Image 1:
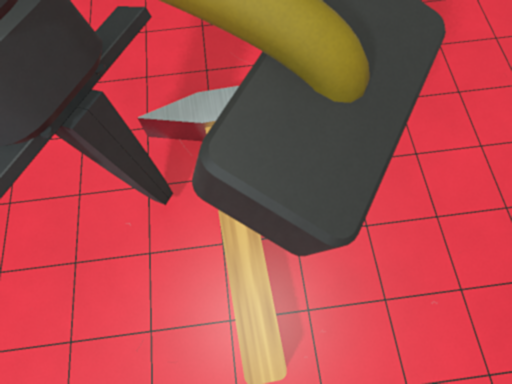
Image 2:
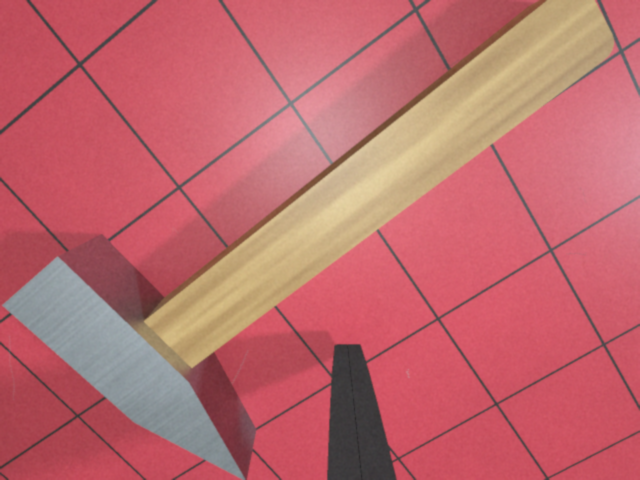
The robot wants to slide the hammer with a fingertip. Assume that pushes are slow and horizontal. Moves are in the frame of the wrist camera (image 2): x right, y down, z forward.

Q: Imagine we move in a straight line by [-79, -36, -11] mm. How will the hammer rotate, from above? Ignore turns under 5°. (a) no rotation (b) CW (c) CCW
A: c

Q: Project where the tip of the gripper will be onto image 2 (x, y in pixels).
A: [95, 248]

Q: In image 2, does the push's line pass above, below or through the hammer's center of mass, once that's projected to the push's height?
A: Above it

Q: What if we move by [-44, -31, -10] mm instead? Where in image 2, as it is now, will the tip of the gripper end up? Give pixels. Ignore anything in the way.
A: [208, 263]

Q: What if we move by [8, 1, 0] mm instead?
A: [368, 353]

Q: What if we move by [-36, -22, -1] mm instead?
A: [239, 287]

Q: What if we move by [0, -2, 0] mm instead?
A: [346, 346]

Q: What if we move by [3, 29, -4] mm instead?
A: [355, 443]

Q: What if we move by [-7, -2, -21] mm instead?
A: [327, 364]
